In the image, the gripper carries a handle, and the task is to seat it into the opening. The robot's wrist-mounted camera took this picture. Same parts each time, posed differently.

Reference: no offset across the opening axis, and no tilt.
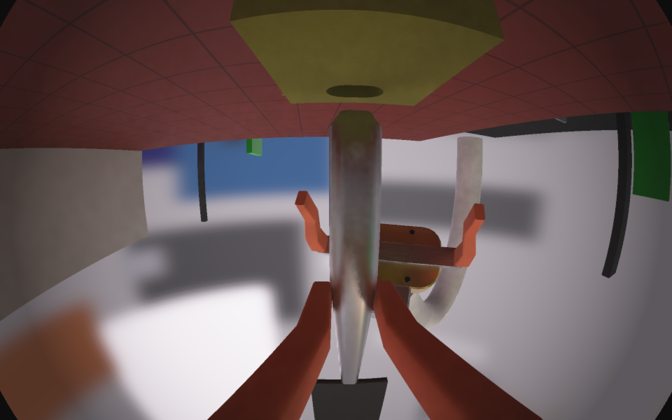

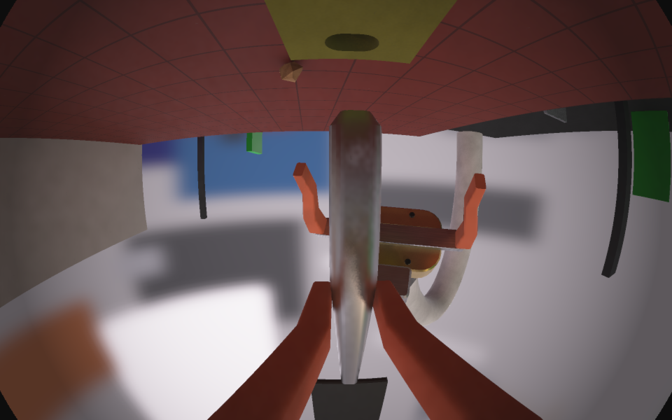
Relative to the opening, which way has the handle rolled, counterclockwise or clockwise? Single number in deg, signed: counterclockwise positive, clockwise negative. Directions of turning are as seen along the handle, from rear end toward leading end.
0
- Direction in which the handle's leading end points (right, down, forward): [0.00, -0.99, -0.17]
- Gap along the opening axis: 22 mm

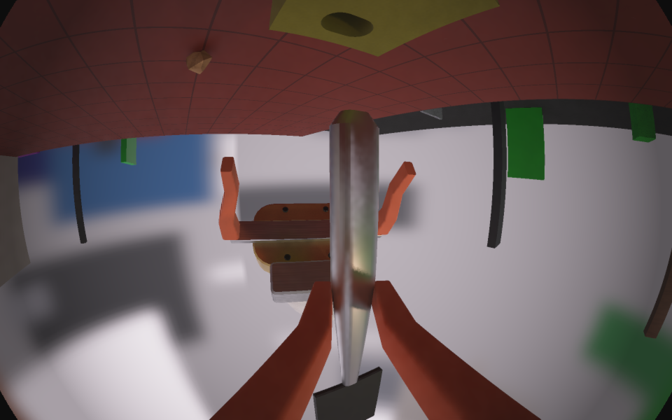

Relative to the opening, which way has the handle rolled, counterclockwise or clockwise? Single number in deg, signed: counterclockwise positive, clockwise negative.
2
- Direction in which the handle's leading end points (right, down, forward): [0.00, -0.99, -0.16]
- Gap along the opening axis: 26 mm

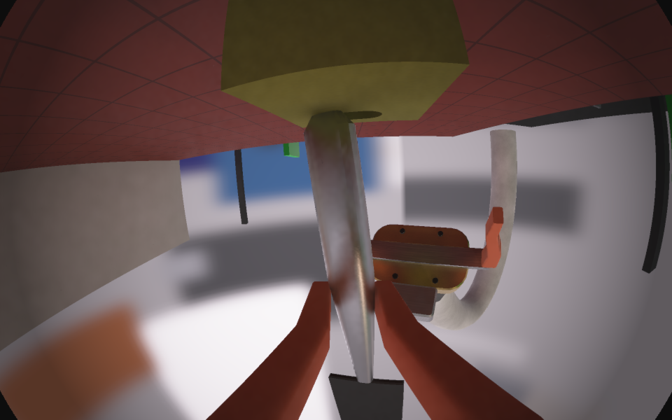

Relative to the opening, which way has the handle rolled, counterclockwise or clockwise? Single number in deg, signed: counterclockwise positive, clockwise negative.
10
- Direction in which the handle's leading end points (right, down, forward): [-0.15, -0.97, -0.17]
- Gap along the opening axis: 0 mm

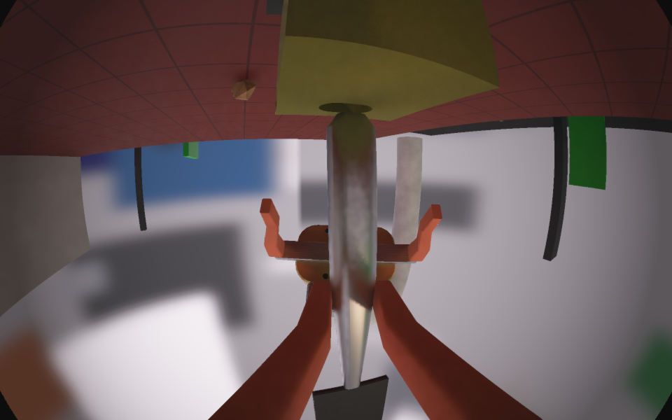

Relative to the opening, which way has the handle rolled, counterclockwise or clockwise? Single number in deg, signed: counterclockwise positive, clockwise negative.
0
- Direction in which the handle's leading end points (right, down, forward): [-0.02, -0.99, -0.10]
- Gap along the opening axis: 2 mm

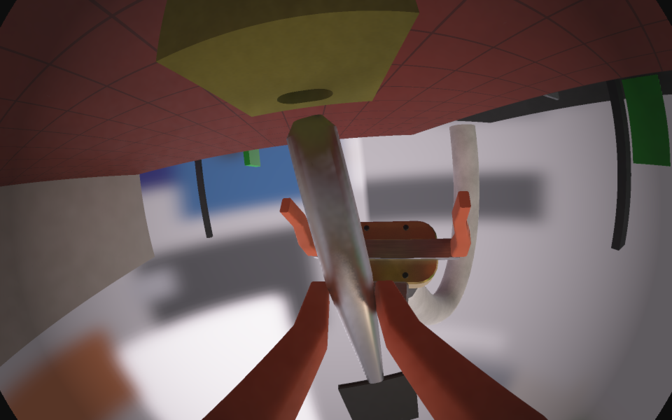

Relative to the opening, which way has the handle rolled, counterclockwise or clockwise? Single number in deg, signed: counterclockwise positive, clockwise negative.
0
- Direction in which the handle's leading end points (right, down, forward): [-0.25, -0.96, -0.14]
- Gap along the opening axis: 7 mm

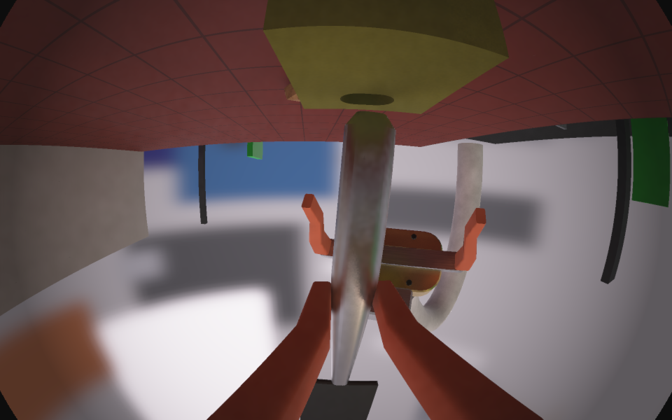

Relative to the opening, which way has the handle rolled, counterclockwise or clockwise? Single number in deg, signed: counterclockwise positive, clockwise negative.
0
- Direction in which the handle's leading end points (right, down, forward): [0.09, -0.98, -0.15]
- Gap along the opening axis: 5 mm

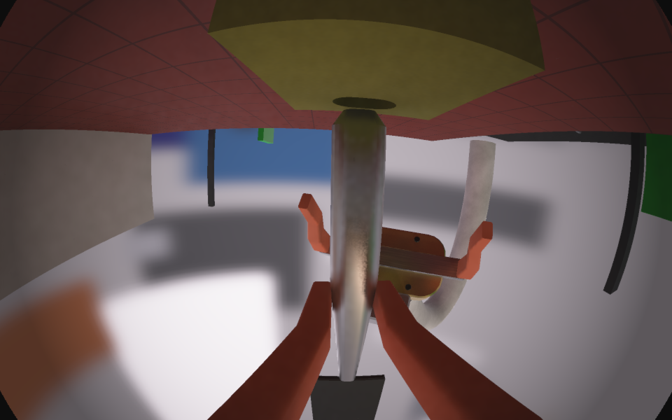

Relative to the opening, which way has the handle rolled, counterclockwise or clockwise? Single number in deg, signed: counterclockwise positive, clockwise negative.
-2
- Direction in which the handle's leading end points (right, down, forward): [0.02, -0.98, -0.21]
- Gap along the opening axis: 1 mm
